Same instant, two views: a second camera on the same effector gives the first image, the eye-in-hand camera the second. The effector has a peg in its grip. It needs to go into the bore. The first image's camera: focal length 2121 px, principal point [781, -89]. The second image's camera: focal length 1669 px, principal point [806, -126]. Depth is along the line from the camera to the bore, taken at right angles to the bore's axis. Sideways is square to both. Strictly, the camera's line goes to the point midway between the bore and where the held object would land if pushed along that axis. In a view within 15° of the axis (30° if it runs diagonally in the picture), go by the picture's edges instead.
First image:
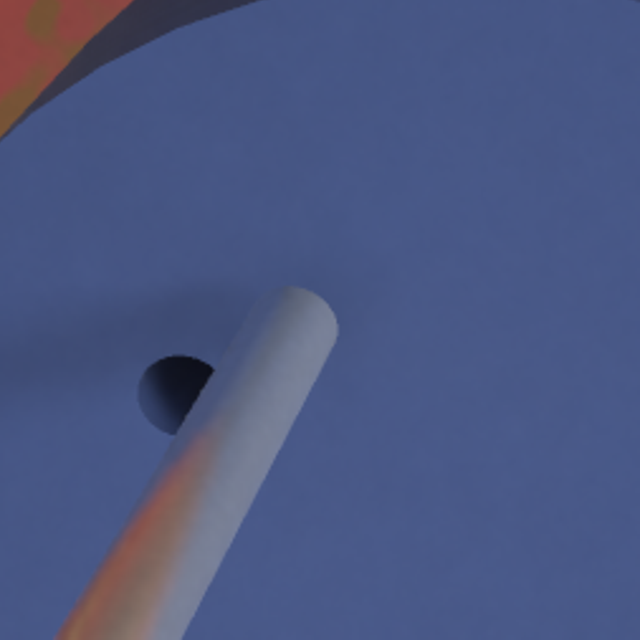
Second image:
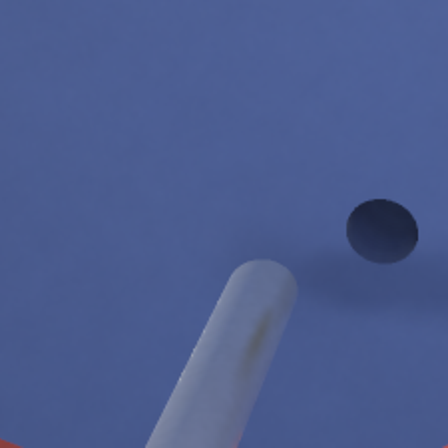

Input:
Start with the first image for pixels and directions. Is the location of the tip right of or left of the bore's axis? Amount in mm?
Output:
right, 3.8 mm

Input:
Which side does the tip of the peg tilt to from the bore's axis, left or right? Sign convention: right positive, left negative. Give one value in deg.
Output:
2

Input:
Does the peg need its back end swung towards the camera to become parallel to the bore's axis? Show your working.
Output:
If it were straight, the peg would be seen about 30° from end-on
It's seen about 37° from end-on
Its back end leans 37 - 30 = 7° away from the camera, so its tip points towards the camera
So: yes

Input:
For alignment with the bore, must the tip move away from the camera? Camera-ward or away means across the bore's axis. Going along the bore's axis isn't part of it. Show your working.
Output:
The first image: tip at [294, 324], bore at [183, 396]
The second image: tip at [262, 291], bore at [382, 231]
Let g be the gap along the axis, d the offset away from the first image's camera, and s the offset to the right in the first image
s ≈ 3.8 mm
In the first image it looks -6.0 mm out along the axis: 0.54 g + 0.84 d - 0.02 s = -6.0
In the second image it looks 7.2 mm out along the axis: 0.52 g - 0.83 d - 0.22 s = 7.2
Solving: g = 2.1 mm, d = -8.4 mm
So: yes
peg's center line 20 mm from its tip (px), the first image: [166, 552]
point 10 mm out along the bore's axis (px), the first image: [132, 490]
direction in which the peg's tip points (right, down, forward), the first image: [0.09, -0.36, 0.93]
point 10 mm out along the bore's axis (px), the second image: [346, 303]
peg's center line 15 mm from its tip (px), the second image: [213, 399]
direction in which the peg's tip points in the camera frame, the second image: [-0.11, -0.22, 0.97]
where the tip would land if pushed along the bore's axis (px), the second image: [271, 276]
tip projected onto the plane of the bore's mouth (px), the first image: [302, 307]

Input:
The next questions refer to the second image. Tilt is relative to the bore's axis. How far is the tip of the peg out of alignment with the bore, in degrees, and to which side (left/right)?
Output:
4 degrees, left

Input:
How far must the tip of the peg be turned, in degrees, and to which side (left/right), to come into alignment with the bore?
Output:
4 degrees, right
